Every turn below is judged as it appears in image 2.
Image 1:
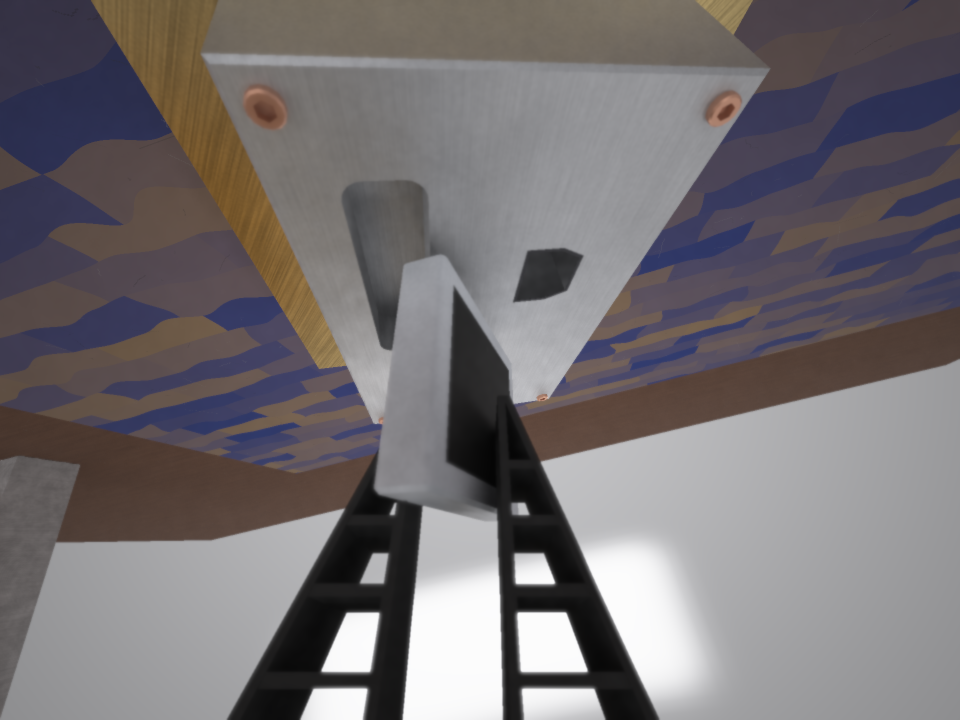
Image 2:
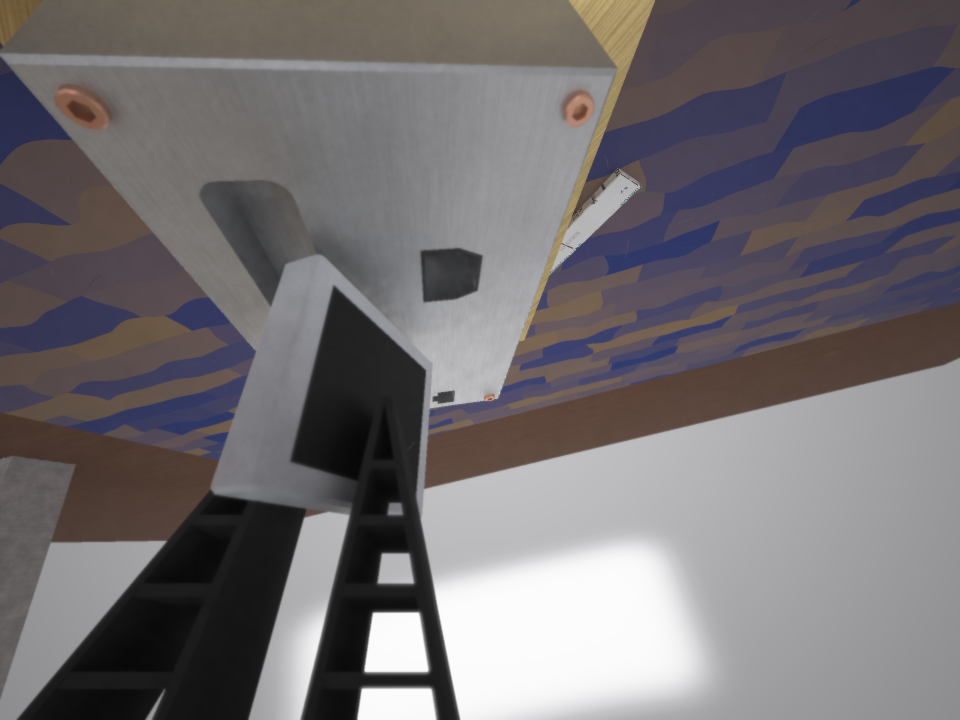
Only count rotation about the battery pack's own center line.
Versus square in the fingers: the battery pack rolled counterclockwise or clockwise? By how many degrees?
counterclockwise, 20°
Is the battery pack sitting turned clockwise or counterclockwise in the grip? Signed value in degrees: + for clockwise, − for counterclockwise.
-20
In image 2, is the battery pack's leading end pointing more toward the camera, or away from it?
away
